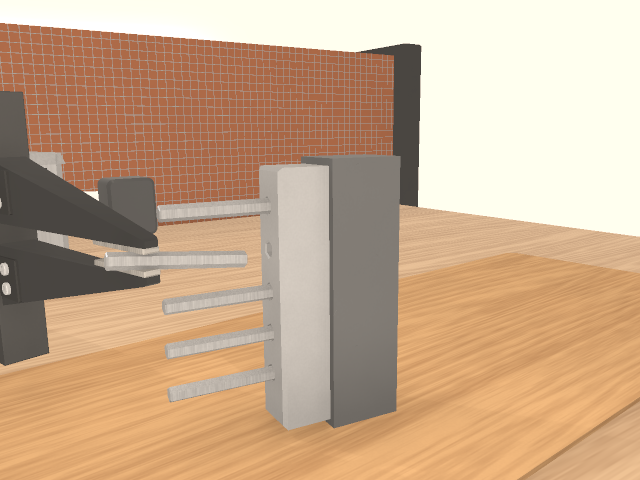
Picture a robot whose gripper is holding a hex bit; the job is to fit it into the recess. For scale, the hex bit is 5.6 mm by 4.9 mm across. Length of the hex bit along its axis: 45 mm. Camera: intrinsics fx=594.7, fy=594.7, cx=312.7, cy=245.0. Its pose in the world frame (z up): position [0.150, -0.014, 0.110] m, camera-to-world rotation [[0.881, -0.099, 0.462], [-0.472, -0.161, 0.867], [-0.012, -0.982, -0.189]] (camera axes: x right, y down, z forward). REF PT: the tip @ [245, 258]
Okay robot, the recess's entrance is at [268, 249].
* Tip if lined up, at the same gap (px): [236, 252]
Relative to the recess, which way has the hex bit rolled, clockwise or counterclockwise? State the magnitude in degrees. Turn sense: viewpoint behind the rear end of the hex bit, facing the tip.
Hard to tell from this view: probably between 9° clockwise and 19° counterclockwise. I'd look again from closer, or from another side.
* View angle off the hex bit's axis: 68°
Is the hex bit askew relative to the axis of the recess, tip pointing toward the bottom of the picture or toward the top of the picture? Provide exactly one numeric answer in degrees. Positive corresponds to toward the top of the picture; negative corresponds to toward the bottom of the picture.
-5
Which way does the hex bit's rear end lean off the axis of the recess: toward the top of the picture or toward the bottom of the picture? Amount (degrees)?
Up, 5°
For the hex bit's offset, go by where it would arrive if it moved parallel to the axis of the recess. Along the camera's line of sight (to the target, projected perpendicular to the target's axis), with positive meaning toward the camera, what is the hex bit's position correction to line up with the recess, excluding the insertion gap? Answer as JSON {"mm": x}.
{"mm": -7}
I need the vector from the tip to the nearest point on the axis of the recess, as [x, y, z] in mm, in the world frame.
[0.0, 7.8, 0.7]
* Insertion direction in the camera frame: [0.88, -0.10, 0.46]
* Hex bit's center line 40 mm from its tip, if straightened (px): [123, 273]
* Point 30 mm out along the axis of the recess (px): [186, 258]
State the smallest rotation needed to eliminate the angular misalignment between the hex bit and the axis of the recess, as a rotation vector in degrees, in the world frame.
[0, -5, 0]
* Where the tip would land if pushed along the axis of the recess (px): [277, 255]
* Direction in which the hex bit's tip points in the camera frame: [0.88, -0.01, 0.48]
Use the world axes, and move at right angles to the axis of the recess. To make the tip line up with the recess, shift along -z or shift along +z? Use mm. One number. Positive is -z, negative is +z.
-1
